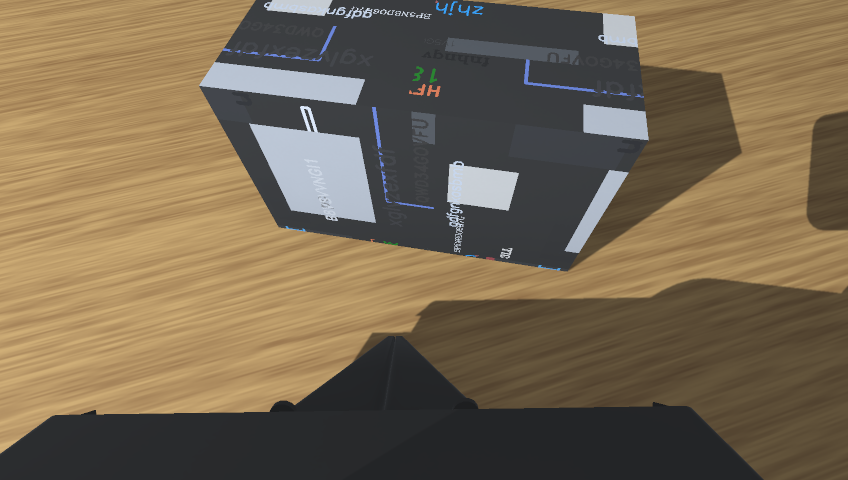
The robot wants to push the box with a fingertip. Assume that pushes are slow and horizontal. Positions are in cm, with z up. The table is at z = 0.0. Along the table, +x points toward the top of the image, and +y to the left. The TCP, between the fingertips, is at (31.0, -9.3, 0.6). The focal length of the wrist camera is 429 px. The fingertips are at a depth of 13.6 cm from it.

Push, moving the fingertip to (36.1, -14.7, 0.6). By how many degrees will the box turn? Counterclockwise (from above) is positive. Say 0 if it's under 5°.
20

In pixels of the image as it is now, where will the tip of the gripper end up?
(543, 208)
